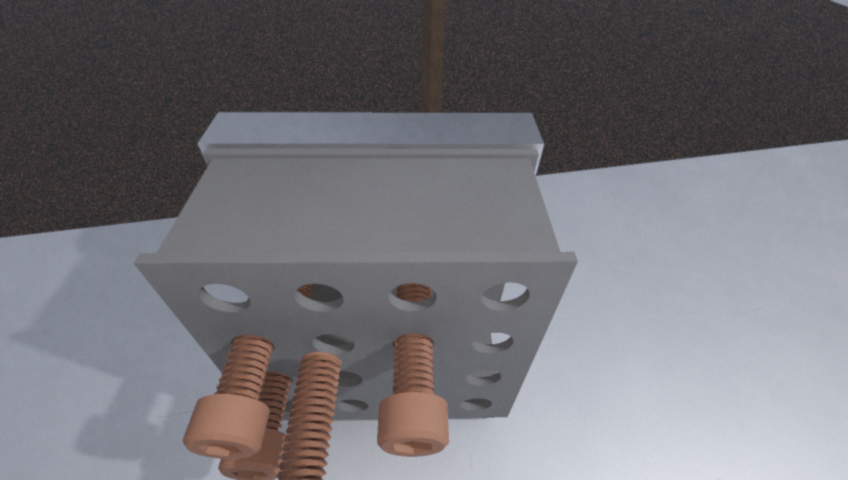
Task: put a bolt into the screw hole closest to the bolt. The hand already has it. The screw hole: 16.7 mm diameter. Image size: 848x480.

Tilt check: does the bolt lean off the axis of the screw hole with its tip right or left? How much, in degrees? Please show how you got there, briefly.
Tip at [321, 360]
30 mm back along its center line: [307, 441]
If it were straight, that would be at [307, 441]
The difference has a component of 0.0 px left
At about 2.99 px/mm, that's 0.0 / 2.99 = 0.0 mm
Its back end leans asin(0.0 / 30) = 0° that way
Answer: 0 deg

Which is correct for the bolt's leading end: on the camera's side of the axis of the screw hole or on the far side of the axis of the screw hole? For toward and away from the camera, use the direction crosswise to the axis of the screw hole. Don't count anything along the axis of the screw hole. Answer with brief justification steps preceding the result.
Tip at [321, 360], screw hole at [333, 344]
Gap along the axis ≈ 6.3 mm
Pushed straight in, it lands at [323, 345]
Its miss has a component of 2.4 px away from the camera
Scale that way ≈ 1.21 px/mm
Offset = 2.4 / 1.21 = 2.0 mm
Answer: far side

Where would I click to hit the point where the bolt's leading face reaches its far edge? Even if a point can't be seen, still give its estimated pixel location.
[320, 368]
